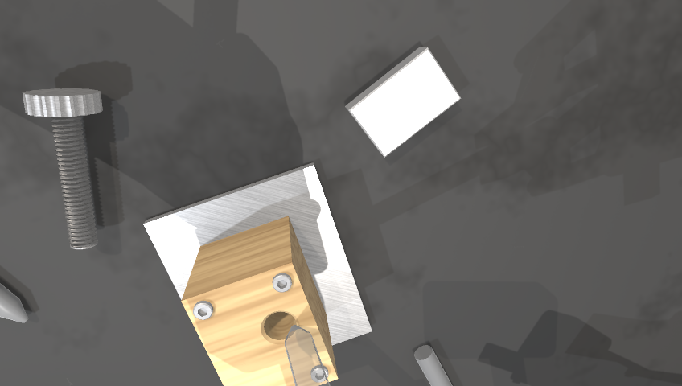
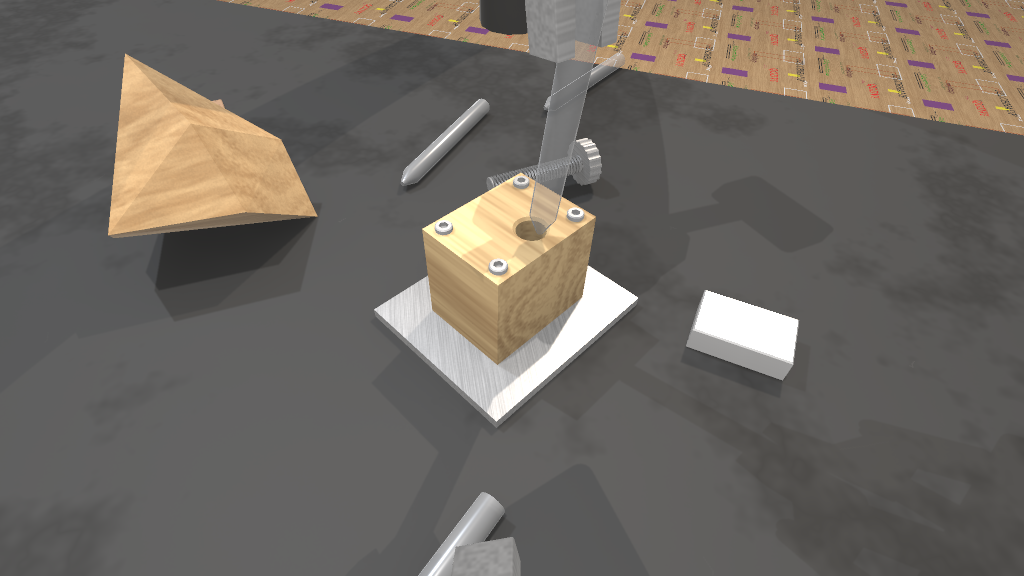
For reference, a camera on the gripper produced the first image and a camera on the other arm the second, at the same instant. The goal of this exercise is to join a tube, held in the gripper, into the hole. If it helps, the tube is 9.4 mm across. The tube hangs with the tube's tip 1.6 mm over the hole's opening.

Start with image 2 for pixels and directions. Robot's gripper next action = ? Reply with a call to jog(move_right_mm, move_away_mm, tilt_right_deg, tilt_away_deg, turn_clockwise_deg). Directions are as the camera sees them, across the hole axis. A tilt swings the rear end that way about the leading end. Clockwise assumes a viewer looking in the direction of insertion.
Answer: jog(-3.1, 3.7, -5, 6, 0)
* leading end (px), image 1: [294, 327]
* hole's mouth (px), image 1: [280, 327]
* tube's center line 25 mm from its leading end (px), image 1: [308, 372]
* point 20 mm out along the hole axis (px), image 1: [281, 364]
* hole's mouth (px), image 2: [531, 228]
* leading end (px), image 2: [539, 232]
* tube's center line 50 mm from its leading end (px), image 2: [565, 110]
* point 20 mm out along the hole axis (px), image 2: [534, 182]
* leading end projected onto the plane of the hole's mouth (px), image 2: [539, 235]
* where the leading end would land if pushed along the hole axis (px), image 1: [294, 325]
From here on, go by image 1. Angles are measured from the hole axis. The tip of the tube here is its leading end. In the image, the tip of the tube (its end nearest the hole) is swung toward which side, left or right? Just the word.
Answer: left
